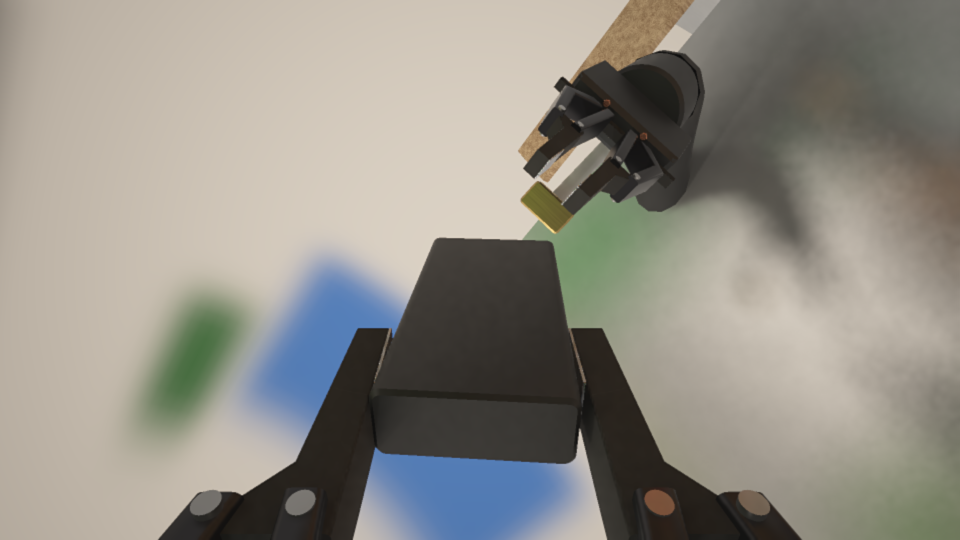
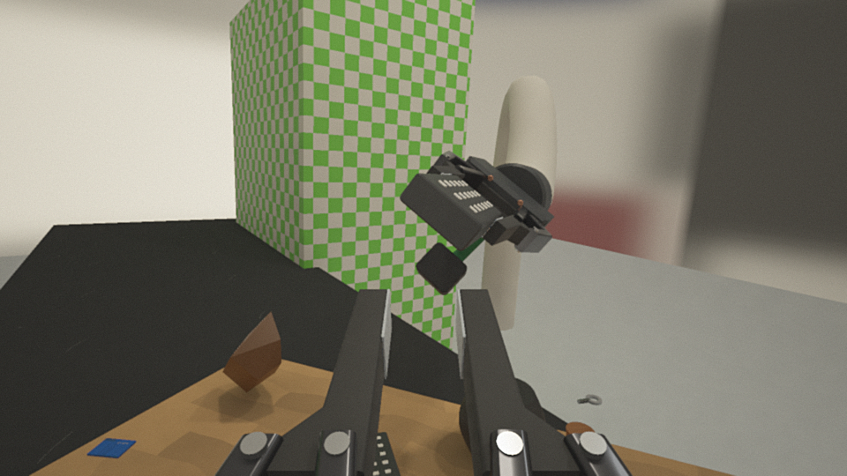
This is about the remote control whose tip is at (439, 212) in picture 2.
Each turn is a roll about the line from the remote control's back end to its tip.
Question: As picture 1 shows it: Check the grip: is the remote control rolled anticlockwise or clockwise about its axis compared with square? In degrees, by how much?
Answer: 0°
